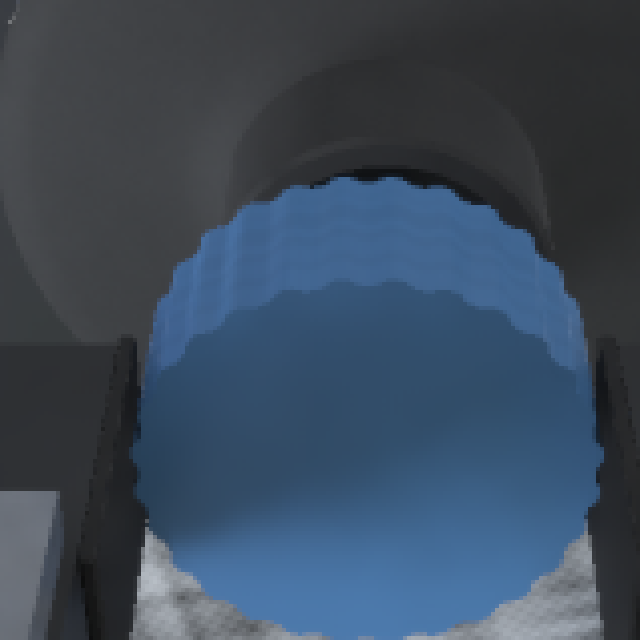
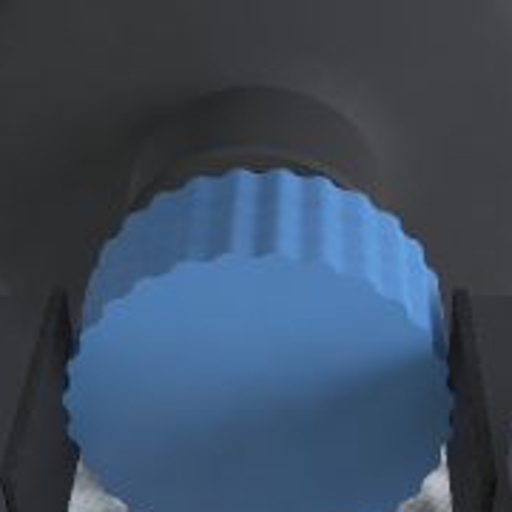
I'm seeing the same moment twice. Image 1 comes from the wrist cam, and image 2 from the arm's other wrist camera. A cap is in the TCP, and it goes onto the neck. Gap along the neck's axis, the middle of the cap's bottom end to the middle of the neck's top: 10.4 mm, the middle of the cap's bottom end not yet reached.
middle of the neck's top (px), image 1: (385, 288)
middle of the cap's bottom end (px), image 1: (367, 365)
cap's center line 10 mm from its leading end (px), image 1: (367, 442)
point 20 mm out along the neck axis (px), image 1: (387, 433)
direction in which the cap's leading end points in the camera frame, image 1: [0.00, -0.48, 0.88]
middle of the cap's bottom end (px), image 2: (263, 325)
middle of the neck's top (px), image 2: (252, 271)
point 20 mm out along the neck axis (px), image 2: (243, 391)
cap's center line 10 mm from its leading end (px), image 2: (259, 389)
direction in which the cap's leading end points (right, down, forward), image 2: [0.00, -0.57, 0.82]
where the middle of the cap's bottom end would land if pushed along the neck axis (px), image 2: (267, 266)
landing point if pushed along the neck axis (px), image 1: (367, 293)
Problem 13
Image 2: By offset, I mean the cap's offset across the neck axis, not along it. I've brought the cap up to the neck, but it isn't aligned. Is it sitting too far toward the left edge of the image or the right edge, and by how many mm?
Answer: The right edge, 1.5 mm
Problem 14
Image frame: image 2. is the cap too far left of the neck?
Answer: no
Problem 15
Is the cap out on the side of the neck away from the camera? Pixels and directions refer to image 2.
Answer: No
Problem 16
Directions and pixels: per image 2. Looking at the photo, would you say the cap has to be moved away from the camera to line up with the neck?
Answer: Yes
